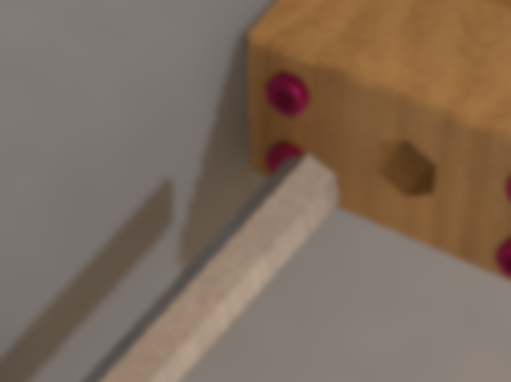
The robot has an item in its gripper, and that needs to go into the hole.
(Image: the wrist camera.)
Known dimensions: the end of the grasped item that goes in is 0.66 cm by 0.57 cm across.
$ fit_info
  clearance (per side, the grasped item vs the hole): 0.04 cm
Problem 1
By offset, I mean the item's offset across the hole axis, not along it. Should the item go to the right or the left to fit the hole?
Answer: It should go to the right.

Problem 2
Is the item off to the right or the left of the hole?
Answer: It's off to the left.

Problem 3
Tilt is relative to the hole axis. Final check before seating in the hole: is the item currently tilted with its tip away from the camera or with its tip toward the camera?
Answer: It is tilted with its tip 2.3° toward the camera.

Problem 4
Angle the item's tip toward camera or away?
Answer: away

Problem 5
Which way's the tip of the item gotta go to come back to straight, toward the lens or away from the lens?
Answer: Away
